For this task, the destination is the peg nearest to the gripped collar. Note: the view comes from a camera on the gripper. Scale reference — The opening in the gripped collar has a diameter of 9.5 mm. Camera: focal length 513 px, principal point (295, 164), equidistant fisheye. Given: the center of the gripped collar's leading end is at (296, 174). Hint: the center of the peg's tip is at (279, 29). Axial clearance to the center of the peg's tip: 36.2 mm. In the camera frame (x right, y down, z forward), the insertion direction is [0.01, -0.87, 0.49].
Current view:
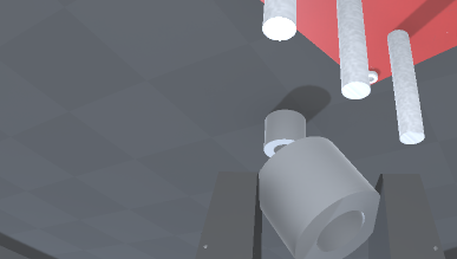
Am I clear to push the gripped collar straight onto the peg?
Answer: No. Tilt the gripped collar's tail end 30° to the left and 16° further from the camera, pivoting on its leading end. Move the gripped collar 4.0 mm to the left. Then slide it straight on.
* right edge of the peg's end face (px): (296, 29)
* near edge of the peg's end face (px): (279, 17)
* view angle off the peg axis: 46°
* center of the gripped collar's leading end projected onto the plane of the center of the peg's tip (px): (297, 29)
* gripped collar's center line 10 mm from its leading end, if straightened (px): (295, 225)
